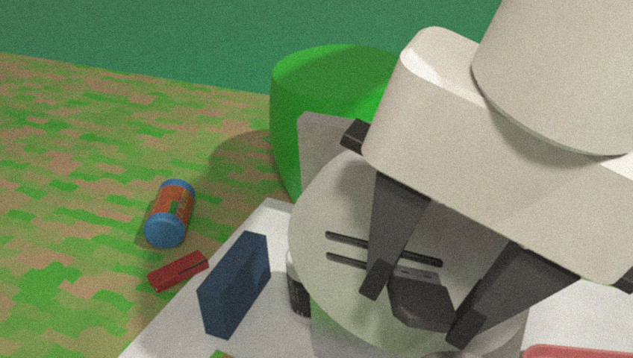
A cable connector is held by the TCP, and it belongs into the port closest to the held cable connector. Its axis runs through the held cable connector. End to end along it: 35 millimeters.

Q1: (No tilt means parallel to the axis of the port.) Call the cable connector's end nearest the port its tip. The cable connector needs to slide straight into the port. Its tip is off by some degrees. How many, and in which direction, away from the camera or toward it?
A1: 9.2 degrees, away from the camera.
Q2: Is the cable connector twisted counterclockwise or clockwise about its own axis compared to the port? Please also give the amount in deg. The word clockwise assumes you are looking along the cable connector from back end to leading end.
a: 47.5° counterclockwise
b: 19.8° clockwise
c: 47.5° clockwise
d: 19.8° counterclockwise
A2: b
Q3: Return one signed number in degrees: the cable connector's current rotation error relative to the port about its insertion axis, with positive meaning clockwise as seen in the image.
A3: 19.8
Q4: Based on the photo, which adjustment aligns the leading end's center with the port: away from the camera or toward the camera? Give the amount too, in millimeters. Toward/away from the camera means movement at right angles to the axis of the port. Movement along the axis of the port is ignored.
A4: toward, 4.2 mm
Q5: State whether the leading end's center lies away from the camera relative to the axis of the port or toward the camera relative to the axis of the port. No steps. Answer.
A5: away
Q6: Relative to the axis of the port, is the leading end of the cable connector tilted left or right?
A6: left
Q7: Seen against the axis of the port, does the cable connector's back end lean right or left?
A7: right
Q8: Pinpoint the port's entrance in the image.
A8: (416, 257)
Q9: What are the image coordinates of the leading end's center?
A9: (412, 271)
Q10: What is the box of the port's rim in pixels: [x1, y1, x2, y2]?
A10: [389, 247, 443, 267]
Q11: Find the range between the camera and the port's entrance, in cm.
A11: 28.6 cm
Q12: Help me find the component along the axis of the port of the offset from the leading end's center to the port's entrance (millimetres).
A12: 5.9 mm
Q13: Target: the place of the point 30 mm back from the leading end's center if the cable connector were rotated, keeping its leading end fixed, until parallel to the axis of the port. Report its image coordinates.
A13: (392, 315)
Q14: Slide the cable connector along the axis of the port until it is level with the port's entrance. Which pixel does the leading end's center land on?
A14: (415, 264)
